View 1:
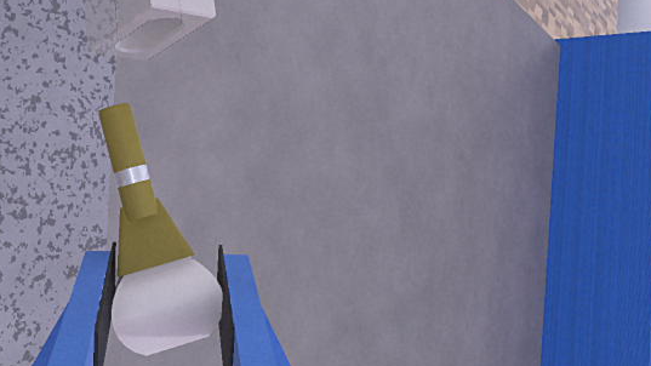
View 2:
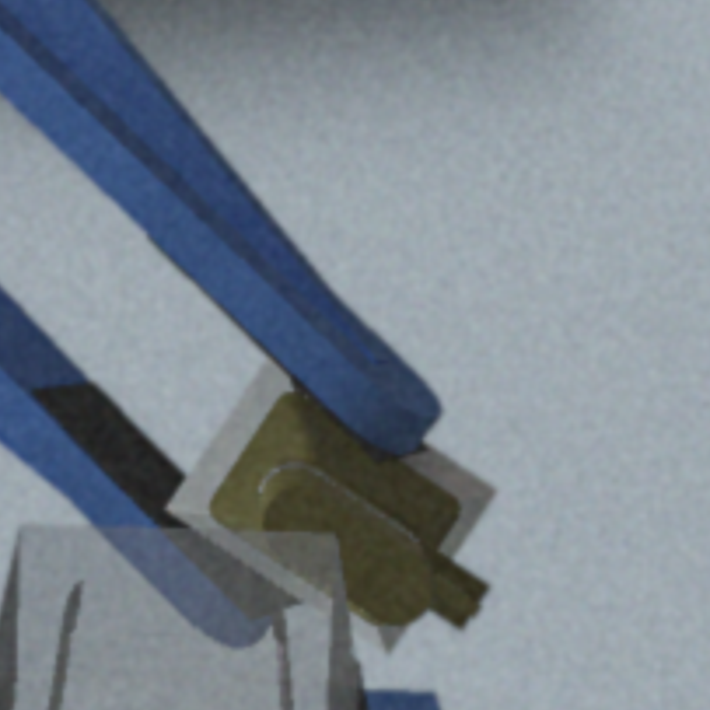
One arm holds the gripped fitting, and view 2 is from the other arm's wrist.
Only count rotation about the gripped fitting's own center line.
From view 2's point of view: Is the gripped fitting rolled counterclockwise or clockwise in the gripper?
Counterclockwise
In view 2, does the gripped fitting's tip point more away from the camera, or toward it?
Toward
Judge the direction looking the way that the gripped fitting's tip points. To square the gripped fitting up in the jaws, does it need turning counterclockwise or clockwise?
Counterclockwise
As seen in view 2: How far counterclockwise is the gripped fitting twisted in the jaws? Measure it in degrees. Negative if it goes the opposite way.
3.4
